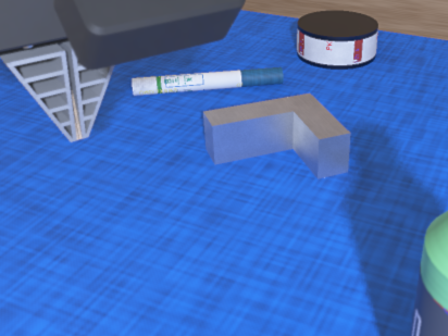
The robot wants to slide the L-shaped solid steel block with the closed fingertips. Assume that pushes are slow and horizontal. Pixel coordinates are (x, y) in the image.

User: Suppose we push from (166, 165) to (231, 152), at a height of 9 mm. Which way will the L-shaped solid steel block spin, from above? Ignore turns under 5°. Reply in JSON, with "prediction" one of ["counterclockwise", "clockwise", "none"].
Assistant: {"prediction": "none"}
